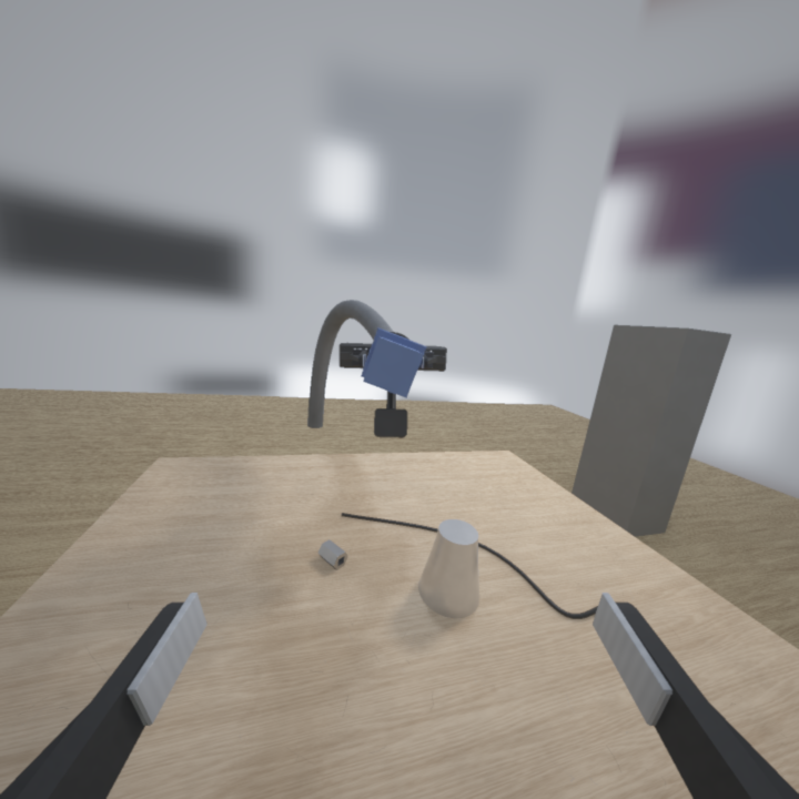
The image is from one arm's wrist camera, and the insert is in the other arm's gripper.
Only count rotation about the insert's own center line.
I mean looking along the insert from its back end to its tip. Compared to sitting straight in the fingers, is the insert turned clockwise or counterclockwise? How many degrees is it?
counterclockwise, 19°

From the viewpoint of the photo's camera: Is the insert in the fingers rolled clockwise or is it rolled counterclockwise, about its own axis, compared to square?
clockwise

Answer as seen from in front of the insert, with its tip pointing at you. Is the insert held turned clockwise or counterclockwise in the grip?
clockwise

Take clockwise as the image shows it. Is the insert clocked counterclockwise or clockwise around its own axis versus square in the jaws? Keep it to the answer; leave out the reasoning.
clockwise
